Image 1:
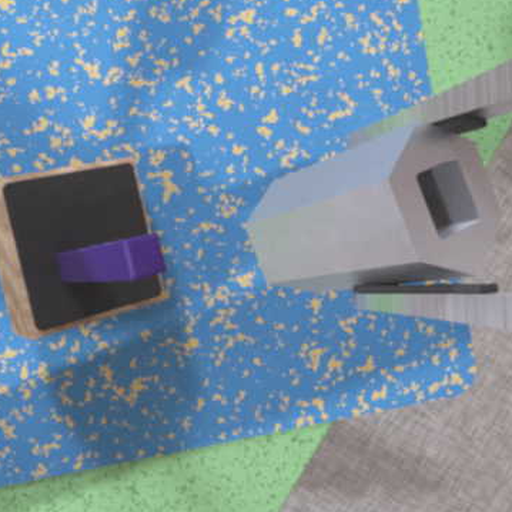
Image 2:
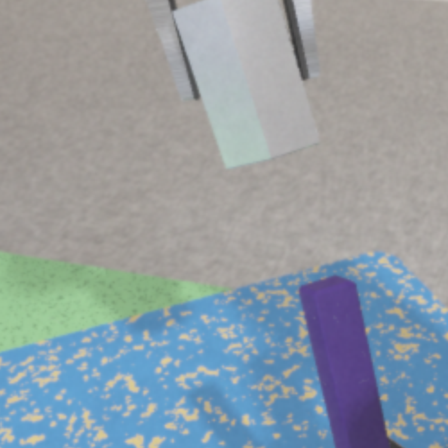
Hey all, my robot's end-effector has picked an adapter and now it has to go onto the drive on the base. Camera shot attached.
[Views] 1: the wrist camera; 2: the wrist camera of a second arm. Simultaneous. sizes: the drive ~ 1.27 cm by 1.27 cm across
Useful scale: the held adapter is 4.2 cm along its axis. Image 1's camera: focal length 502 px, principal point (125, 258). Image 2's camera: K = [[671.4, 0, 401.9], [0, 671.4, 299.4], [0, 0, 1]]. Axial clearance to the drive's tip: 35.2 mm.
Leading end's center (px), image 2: (274, 153)
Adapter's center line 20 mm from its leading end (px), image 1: (353, 222)

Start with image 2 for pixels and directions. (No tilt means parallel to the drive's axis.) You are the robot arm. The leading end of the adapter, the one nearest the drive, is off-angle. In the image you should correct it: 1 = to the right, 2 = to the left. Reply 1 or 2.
2
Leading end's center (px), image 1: (293, 237)

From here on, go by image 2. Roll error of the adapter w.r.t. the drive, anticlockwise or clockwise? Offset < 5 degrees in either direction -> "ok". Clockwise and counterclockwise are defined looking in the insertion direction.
Anticlockwise
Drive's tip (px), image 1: (146, 256)

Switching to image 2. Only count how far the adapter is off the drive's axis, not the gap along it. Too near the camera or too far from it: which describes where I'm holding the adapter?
Too far from it.

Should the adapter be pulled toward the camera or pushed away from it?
pulled
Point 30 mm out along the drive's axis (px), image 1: (200, 249)
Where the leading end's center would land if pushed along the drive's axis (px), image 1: (216, 247)
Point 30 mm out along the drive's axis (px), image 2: (301, 173)
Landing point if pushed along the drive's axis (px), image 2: (301, 268)

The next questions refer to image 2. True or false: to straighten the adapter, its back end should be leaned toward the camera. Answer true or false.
false

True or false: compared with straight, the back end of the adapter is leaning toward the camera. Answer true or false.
true
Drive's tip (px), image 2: (325, 282)
